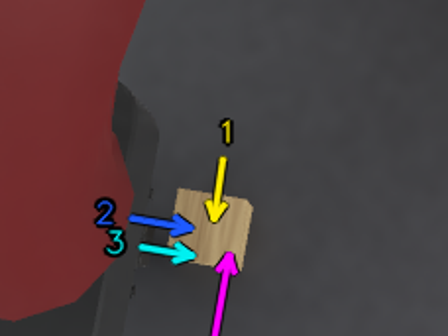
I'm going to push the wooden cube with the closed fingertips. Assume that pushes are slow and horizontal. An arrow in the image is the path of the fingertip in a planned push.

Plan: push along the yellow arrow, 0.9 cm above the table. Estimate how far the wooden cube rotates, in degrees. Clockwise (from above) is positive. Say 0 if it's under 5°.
0

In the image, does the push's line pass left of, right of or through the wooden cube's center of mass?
Through it

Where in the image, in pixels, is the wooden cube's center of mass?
(210, 230)
